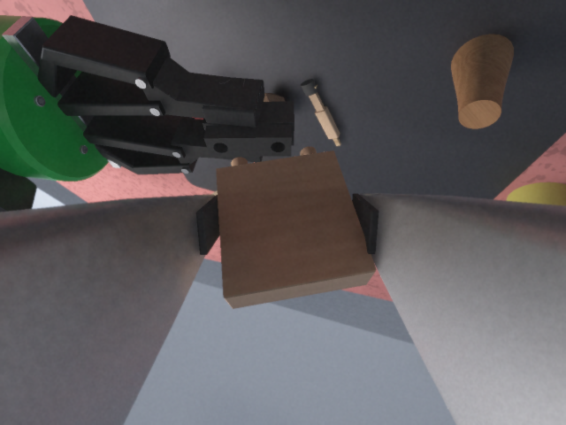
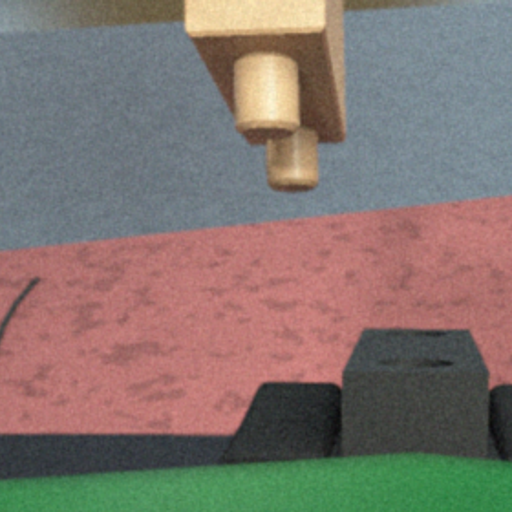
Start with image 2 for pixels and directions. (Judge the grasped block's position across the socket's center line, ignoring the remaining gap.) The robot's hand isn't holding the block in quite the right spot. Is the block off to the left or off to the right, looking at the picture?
It's off to the left.
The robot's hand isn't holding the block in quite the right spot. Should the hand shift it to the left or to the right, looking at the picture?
It should shift it to the right.
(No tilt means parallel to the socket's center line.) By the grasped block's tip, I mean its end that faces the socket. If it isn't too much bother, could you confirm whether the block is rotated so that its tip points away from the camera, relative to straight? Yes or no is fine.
No
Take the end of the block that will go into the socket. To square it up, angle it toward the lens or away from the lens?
Away from the lens
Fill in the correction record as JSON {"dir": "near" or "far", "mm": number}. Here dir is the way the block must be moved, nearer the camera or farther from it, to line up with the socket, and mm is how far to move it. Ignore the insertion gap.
{"dir": "near", "mm": 14}
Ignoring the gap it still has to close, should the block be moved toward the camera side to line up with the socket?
Yes
